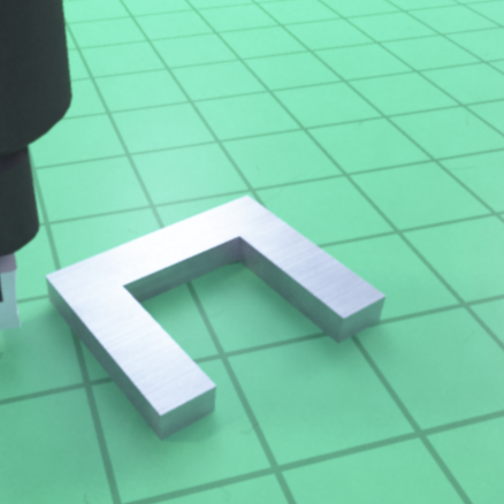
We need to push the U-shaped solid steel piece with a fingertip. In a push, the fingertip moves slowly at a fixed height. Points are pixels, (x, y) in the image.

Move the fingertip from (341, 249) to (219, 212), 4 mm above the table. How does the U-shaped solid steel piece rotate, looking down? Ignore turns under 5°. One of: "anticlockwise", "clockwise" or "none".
anticlockwise
